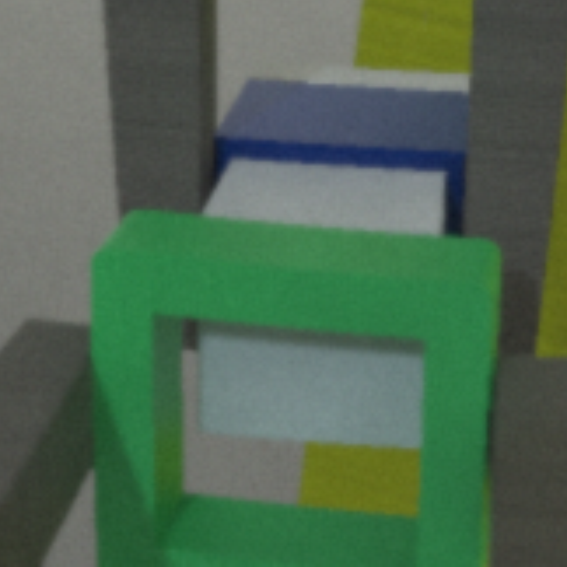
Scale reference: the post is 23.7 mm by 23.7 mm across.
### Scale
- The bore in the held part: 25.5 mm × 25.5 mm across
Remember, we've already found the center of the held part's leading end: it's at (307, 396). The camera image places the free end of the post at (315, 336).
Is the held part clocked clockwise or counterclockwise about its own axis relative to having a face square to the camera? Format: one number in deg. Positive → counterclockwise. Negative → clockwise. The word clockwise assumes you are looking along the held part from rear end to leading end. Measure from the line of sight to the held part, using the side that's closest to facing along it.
+19

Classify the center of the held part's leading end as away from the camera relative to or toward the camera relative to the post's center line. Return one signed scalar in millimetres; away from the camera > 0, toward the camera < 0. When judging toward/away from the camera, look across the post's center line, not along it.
+5.9

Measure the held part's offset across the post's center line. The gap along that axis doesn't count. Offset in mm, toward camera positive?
-5.9 mm

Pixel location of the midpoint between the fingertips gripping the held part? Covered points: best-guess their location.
(298, 400)

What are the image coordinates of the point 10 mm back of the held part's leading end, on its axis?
(289, 438)

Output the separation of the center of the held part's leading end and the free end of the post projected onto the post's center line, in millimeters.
1.9

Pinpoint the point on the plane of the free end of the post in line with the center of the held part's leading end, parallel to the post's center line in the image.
(308, 389)

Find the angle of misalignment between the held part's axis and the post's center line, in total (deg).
4
